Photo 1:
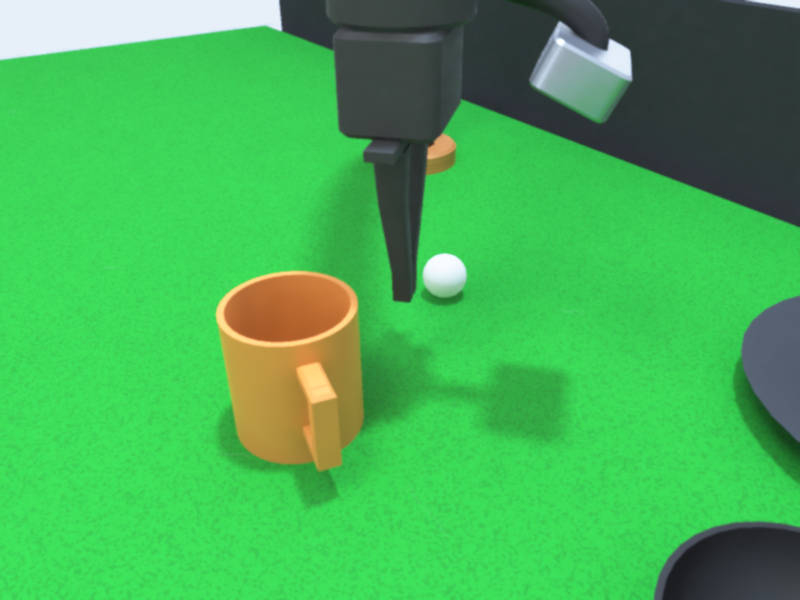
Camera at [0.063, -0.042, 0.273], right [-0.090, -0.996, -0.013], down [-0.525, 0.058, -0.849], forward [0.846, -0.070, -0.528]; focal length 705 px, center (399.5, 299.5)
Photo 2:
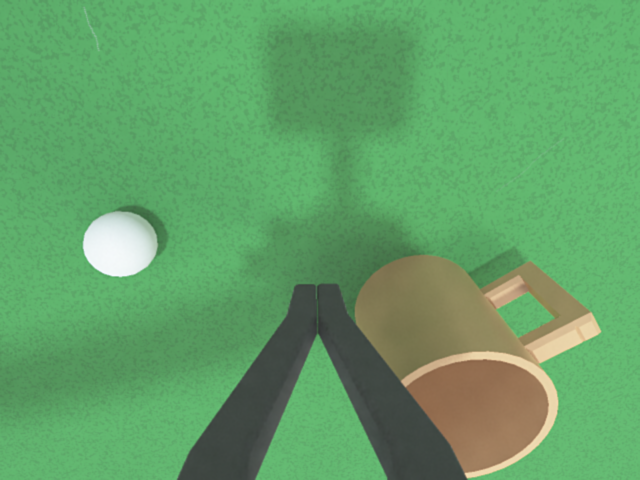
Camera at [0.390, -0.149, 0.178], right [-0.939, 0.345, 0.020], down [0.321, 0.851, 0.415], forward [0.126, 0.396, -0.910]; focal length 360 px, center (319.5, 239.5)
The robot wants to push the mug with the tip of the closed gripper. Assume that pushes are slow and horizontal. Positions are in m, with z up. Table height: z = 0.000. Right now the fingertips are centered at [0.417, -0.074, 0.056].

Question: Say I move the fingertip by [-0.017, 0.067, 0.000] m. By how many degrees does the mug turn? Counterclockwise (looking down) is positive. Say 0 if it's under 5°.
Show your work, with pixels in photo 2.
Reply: The push goes from [316, 295] to [399, 397].
In photo 2, it goes mostly down.
The center of mass is at [442, 341]. Projected to the push's height, it's at [459, 375].
The push's line passes left of the center of mass.
Pushing down, left of the center of mass, turns it counterclockwise.
Answer: 35
